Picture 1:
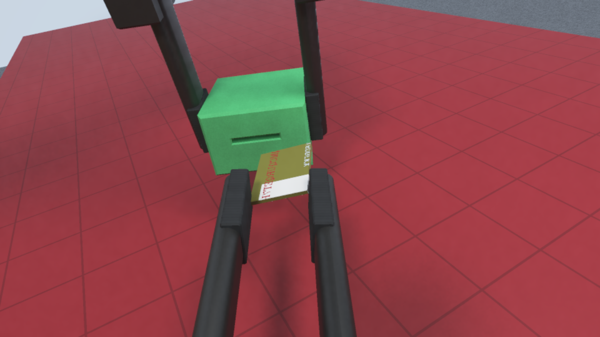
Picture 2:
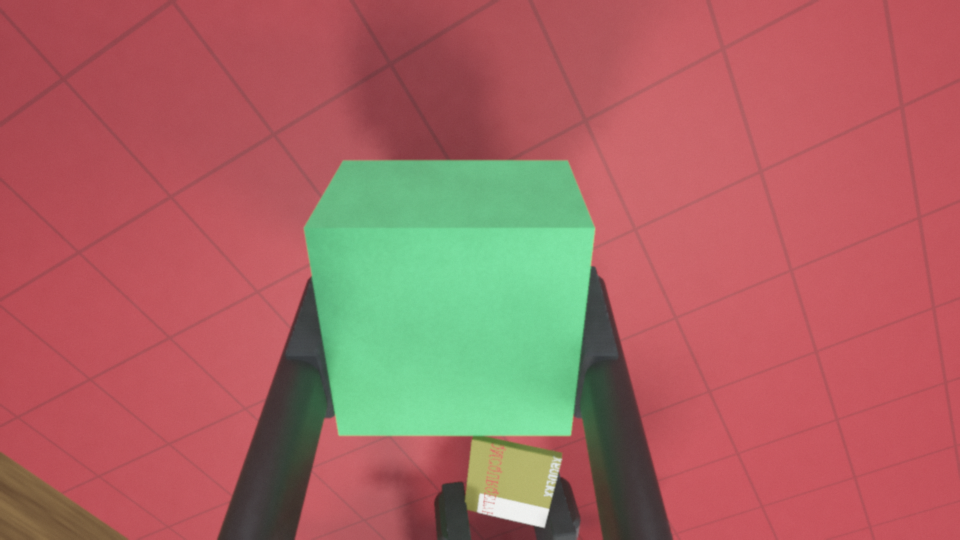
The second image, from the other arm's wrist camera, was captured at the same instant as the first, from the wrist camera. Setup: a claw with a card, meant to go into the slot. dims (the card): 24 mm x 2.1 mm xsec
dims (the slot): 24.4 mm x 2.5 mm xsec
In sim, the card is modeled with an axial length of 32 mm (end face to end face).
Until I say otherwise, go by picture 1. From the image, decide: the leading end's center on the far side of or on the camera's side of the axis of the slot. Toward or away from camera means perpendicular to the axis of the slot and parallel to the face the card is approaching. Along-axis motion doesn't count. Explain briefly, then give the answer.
Picture 1: leading end at (286, 150), slot at (255, 139)
Picture 2: leading end at (517, 445), slot at (454, 392)
Let g be the gap along the axis, d the offset away from picture 1's camera, and s the offset to the right in picture 1
s ≈ 15.1 mm
In picture 1 it looks 2.0 mm out along the axis: 0.49 g + 0.87 d - 0.07 s = 2.0
In picture 2 it looks 14.3 mm out along the axis: 0.74 g - 0.65 d - 0.16 s = 14.3
Solving: g = 17.2 mm, d = -6.2 mm
So: camera's side
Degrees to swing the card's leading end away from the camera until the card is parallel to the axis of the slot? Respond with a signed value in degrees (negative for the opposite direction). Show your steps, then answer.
If it were straight, the card would be seen about 30° from end-on
It's seen about 36° from end-on
Its tail end leans 36 - 30 = 6° away from the camera, so its leading end points towards the camera
So: 6
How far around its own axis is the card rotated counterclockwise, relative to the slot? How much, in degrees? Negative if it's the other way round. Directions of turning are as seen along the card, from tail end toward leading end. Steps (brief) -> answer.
Across its leading end, its midline runs from (262, 156) to (311, 143)
Matched to the slot, that would run from (260, 151) to (312, 148)
So it's rolled about 11° counterclockwise
So: 11
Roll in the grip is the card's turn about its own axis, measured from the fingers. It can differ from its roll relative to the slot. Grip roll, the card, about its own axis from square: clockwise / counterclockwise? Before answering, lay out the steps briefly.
Across its leading end, its midline runs from (262, 156) to (311, 143)
Square in the fingers, that would run from (260, 149) to (312, 151)
So it's rolled about 19° counterclockwise
So: counterclockwise
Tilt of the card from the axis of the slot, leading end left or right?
right
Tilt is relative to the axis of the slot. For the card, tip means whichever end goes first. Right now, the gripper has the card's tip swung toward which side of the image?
Right
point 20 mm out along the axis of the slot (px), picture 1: (251, 160)
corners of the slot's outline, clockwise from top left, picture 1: (231, 139), (279, 134), (280, 138), (232, 143)
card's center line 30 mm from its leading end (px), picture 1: (279, 194)
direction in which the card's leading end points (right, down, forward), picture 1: [0.07, -0.62, 0.78]
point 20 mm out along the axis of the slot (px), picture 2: (456, 448)
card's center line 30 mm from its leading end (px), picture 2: (505, 511)
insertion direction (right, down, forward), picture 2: [0.00, -0.86, -0.51]
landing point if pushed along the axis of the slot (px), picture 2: (519, 397)
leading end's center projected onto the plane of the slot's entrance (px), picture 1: (287, 132)
